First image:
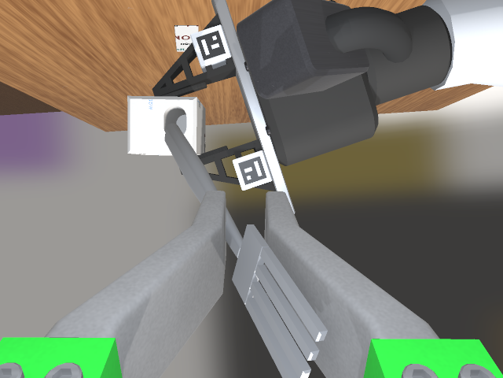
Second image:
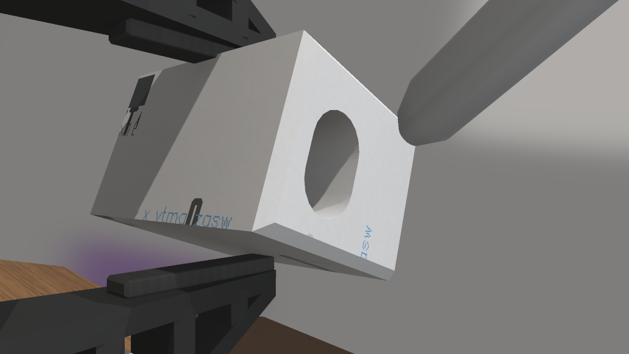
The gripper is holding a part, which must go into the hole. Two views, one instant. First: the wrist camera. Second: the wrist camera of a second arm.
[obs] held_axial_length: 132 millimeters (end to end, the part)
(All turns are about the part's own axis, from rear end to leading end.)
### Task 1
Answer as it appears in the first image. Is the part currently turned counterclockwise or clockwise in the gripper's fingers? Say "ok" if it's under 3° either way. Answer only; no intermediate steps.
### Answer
clockwise
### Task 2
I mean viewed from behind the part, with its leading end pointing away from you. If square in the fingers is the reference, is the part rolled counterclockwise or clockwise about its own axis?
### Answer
clockwise
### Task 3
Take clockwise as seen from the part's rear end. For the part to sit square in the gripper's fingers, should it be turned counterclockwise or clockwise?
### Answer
counterclockwise
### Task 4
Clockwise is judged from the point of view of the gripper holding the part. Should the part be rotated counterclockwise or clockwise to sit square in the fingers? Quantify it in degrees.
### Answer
counterclockwise, 14°
